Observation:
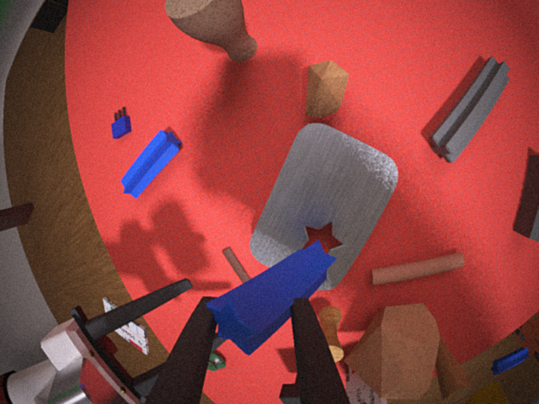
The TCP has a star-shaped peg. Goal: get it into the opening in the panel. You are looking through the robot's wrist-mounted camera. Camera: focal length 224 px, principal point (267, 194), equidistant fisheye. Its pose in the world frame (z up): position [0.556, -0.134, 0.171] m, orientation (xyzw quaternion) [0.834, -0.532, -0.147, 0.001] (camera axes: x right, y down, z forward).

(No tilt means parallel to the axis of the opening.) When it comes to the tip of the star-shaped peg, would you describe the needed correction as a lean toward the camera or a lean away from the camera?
Toward
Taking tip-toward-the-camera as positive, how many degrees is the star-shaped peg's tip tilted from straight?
-3.2 degrees
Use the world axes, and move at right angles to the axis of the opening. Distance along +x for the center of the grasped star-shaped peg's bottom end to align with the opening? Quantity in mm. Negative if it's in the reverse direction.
4.4
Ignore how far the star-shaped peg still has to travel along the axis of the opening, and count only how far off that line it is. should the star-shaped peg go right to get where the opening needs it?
yes
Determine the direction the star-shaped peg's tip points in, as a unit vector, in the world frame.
[0.10, -0.34, -0.93]
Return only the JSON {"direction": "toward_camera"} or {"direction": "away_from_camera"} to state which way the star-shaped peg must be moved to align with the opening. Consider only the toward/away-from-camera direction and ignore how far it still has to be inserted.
{"direction": "toward_camera"}
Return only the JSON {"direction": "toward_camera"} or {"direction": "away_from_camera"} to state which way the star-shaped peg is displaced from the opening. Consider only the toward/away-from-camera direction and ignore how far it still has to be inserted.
{"direction": "away_from_camera"}
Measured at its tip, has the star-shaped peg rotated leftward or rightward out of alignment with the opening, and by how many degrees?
Rightward, 20.7°
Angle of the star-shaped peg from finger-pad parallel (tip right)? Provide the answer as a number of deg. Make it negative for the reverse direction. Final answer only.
34.8
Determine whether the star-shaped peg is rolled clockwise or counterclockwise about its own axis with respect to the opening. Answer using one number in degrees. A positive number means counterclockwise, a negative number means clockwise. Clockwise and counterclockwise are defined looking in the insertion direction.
23.2
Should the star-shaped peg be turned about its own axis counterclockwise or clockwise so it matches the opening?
clockwise
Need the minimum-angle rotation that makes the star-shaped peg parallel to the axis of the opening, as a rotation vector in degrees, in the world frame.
[20, 6, 0]
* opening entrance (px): (321, 241)
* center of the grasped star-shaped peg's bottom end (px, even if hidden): (317, 259)
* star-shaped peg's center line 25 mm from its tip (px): (298, 275)
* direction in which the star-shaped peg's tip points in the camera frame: [0.57, -0.09, 0.82]
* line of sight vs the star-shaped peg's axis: 30.5°
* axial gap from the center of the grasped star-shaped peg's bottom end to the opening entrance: 20.5 mm
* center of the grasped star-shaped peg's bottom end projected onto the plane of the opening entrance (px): (318, 247)
